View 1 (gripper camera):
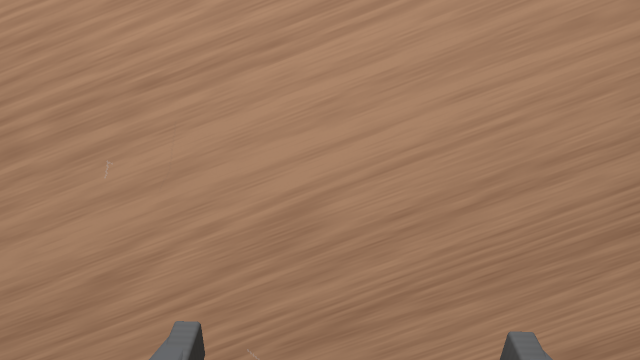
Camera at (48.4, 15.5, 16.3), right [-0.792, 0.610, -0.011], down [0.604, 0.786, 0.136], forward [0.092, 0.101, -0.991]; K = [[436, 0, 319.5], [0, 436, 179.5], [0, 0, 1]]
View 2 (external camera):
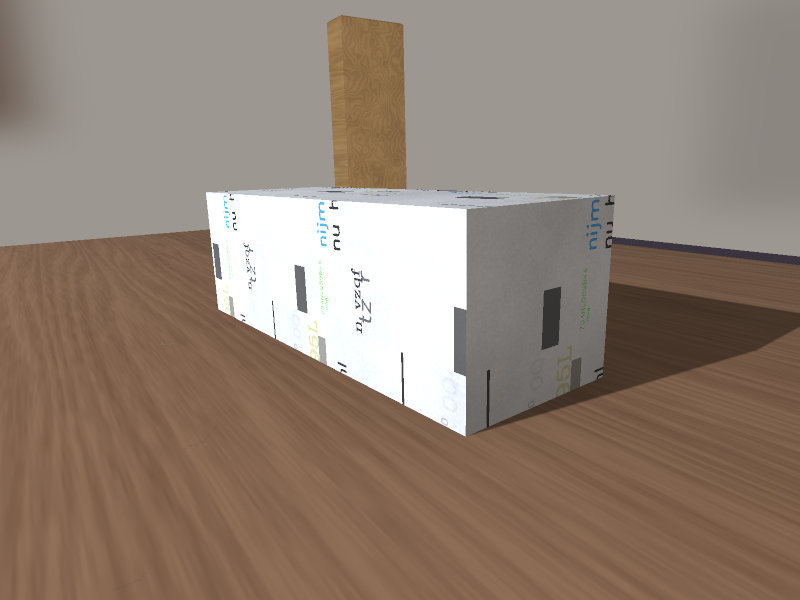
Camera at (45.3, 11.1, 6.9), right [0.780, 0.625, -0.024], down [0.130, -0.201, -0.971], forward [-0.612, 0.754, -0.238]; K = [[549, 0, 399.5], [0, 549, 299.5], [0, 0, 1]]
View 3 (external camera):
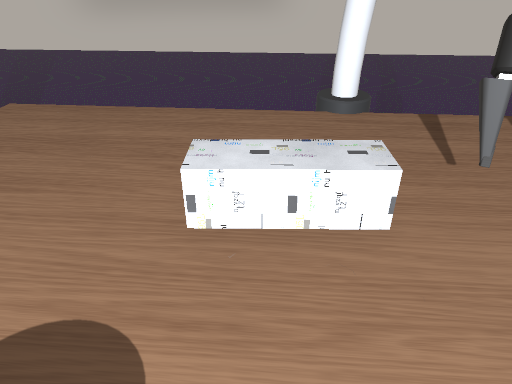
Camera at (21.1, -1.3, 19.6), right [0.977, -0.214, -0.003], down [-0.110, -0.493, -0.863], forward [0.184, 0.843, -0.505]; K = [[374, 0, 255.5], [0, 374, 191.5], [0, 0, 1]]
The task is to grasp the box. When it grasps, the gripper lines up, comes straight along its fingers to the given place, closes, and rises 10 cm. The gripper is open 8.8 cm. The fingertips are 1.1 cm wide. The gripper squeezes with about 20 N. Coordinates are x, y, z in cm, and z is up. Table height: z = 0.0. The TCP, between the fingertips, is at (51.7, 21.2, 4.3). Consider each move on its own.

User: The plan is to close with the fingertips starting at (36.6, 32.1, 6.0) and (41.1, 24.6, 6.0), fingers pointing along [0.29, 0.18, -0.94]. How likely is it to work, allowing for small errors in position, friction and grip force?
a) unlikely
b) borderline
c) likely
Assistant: a

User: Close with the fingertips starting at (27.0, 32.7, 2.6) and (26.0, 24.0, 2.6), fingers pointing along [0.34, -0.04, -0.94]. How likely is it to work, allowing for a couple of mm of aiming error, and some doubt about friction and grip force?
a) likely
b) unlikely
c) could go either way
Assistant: a

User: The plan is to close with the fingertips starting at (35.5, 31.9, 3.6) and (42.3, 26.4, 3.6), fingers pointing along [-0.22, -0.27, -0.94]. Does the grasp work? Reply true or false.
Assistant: false
